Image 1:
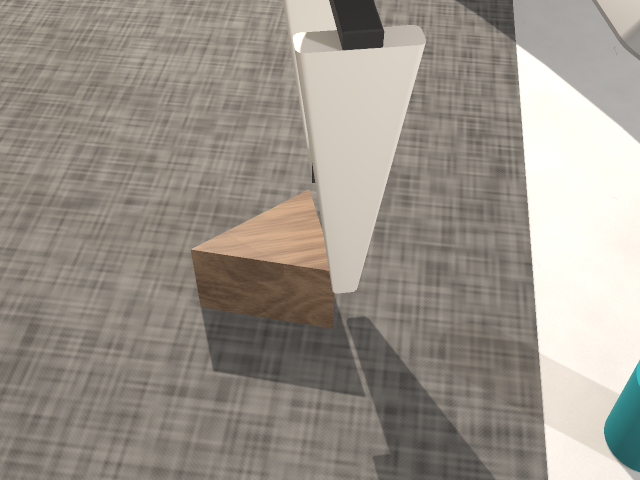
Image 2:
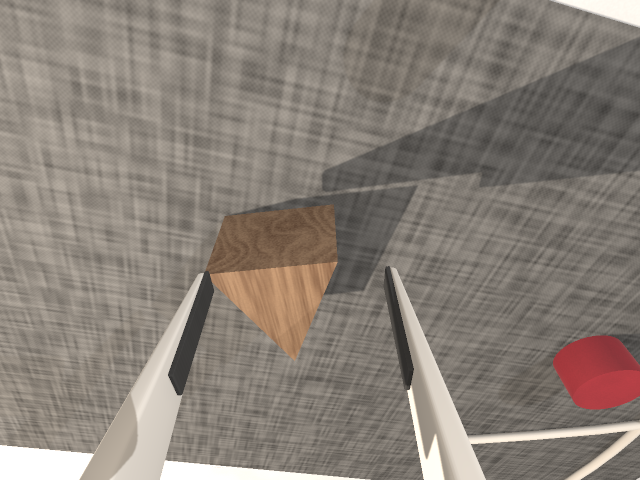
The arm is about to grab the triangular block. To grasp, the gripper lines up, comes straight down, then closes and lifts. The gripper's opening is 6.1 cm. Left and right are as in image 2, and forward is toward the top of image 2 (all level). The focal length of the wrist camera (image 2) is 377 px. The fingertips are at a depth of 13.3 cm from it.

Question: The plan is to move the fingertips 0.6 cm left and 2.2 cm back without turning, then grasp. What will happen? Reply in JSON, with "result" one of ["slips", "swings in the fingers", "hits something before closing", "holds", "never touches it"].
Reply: {"result": "never touches it"}
